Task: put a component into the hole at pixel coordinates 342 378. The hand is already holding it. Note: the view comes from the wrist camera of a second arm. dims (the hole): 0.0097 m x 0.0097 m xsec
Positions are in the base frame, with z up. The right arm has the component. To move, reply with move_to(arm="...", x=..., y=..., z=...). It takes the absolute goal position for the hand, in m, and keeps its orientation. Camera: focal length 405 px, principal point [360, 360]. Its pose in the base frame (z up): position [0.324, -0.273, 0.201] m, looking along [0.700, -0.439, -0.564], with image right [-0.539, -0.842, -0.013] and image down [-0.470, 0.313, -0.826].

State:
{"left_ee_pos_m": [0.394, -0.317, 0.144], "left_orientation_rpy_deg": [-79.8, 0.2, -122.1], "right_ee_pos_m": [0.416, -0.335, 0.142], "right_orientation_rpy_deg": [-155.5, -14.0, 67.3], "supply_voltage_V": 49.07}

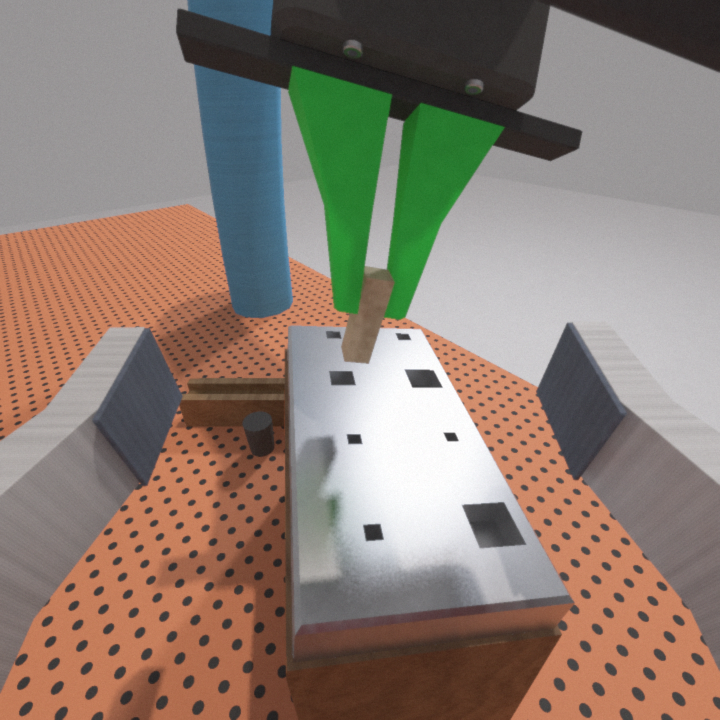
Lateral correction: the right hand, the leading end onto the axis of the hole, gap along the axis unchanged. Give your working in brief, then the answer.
Now at [0.416, -0.335, 0.142]
Move by [0.014, -0.006, 0.000]
x: 0.416 + 0.014 = 0.430
y: -0.335 - 0.006 = -0.341
z: 0.142 + 0.000 = 0.142
Answer: move_to(arm="right", x=0.430, y=-0.341, z=0.142)
